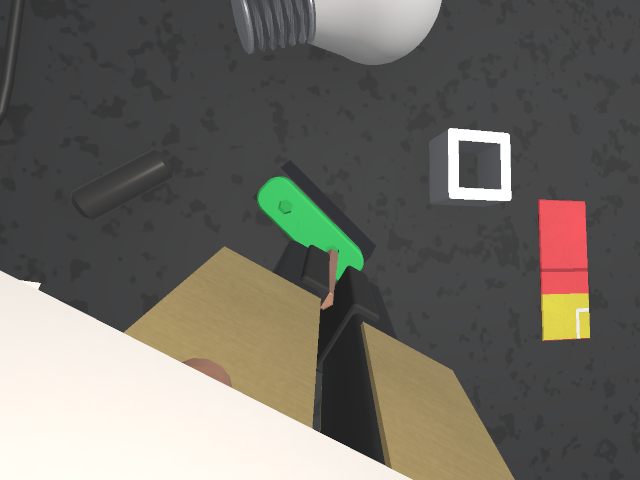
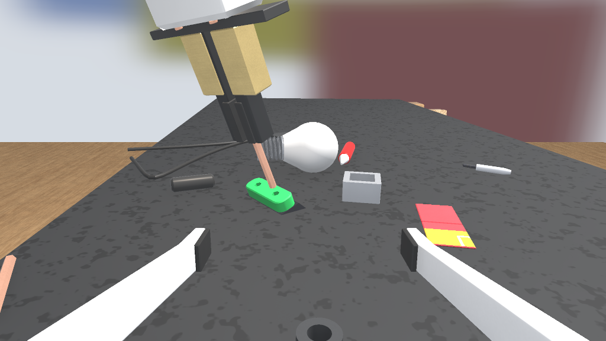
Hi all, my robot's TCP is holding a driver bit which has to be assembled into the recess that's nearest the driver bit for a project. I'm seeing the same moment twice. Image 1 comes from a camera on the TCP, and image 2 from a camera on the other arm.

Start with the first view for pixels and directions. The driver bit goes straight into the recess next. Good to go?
No. Tilt the driver bit's back end 2 degrees down in the image, pivoting on its tip. Turn it 15 degrees clockwise, as seen from its back end. Then push it straight in.
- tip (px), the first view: (331, 255)
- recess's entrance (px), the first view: (331, 252)
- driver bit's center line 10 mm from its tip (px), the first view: (330, 260)
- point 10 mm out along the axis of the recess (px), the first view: (331, 257)
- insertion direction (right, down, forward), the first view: [0.03, -0.20, 0.98]
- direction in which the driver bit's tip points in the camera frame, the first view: [0.06, -0.16, 0.99]
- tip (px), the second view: (273, 187)
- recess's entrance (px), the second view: (275, 193)
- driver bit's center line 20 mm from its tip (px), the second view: (264, 165)
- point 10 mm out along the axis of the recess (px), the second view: (271, 183)
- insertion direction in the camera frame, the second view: [0.26, 0.84, 0.47]
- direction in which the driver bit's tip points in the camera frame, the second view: [0.29, 0.86, 0.43]
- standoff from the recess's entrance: 6.2 mm
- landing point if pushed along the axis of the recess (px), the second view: (275, 193)
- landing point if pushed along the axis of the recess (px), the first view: (331, 252)
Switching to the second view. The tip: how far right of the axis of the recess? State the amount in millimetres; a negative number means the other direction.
0.0
